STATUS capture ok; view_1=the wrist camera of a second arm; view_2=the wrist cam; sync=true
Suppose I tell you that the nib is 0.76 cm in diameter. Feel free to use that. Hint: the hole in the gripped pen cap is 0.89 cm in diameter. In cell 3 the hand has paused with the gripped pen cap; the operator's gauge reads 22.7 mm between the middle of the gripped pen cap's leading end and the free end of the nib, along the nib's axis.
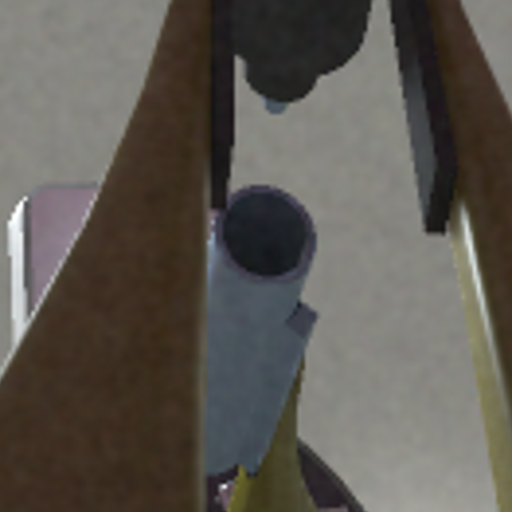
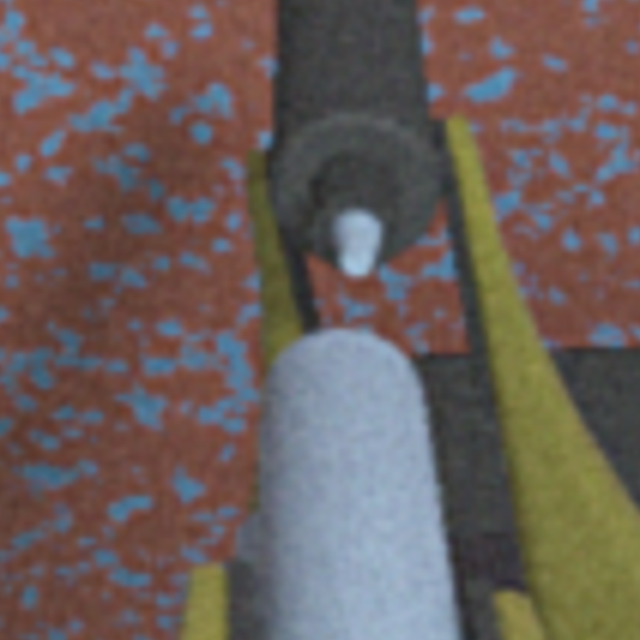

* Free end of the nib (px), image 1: [274, 104]
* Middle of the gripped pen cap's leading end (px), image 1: [265, 233]
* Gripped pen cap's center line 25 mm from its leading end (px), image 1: [237, 330]
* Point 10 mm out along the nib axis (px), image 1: [264, 167]
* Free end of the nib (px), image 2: [357, 262]
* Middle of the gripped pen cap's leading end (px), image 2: [342, 403]
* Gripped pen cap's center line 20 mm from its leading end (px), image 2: [350, 530]
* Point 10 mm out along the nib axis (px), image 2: [360, 324]
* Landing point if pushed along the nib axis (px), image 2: [338, 253]
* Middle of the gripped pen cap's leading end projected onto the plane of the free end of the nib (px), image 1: [288, 96]
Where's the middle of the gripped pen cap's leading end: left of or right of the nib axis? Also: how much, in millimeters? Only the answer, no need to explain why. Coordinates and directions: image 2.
1.4 mm left
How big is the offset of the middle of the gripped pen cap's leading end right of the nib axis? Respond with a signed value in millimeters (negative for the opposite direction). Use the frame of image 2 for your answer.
-1.4
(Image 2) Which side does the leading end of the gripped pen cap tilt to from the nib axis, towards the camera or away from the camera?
Away
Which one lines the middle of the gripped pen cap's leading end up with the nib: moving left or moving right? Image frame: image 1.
Left
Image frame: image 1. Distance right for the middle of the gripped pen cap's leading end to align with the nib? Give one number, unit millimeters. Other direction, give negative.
-1.2
